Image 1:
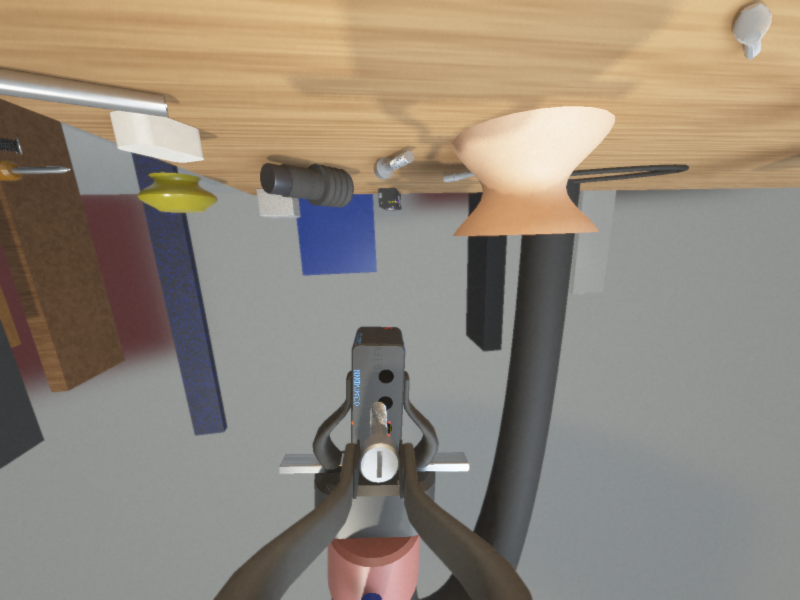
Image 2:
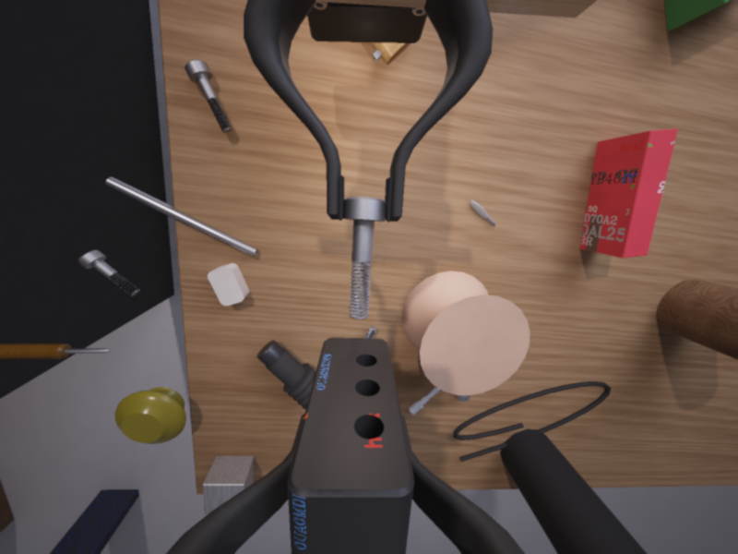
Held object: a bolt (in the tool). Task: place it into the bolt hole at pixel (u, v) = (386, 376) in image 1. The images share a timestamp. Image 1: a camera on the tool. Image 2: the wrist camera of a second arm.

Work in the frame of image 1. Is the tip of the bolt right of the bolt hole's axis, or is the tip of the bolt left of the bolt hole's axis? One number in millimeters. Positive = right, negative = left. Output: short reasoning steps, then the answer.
Tip at [378, 408], bolt hole at [386, 376]
Gap along the axis ≈ 23.4 mm
Pushed straight in, it lands at [378, 386]
Its miss has a component of 7.3 px left
Scale that way ≈ 1.68 px/mm
Offset = 7.3 / 1.68 = 4.3 mm
Answer: -4.3

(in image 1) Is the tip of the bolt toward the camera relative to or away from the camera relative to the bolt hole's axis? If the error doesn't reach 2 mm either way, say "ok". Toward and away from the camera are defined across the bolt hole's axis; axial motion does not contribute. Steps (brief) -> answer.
Image 1: tip at [378, 408], bolt hole at [386, 376]
Image 2: tip at [358, 316], bolt hole at [366, 360]
Let g be the gap along the axis, d the offset away from image 1's camera, and s the offset to the right in image 1
s ≈ -4.3 mm
In image 1 it looks 15.9 mm out along the axis: 0.45 g + 0.89 d + 0.02 s = 15.9
In image 2 it looks 16.0 mm out along the axis: 0.84 g - 0.55 d + 0.04 s = 16.0
Solving: g = 23.3 mm, d = 6.2 mm
Answer: Away

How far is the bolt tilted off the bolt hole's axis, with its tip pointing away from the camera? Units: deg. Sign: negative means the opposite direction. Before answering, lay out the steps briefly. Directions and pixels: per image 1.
If it were straight, the bolt would be seen about 33° from end-on
It's seen about 26° from end-on
Its tail end leans 33 - 26 = 7° toward the camera, so its tip points away from the camera
Answer: 7

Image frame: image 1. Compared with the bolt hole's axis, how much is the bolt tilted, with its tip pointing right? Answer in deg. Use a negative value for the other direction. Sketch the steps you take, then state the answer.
Tip at [378, 408]
30 mm back along its center line: [379, 442]
If it were straight, that would be at [377, 450]
The difference has a component of 1.9 px right
At about 2.42 px/mm, that's 1.9 / 2.42 = 0.8 mm
Its tail end leans asin(0.8 / 30) = 2° that way, so its tip points left
Answer: -2

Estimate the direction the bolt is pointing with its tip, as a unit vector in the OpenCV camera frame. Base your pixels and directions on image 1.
[-0.09, -0.09, 0.99]

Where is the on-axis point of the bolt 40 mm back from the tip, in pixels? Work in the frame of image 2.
[364, 209]

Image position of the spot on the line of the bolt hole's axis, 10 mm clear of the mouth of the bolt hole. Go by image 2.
[367, 339]

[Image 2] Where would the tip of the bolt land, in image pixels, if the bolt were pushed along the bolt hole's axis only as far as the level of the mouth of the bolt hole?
[356, 368]
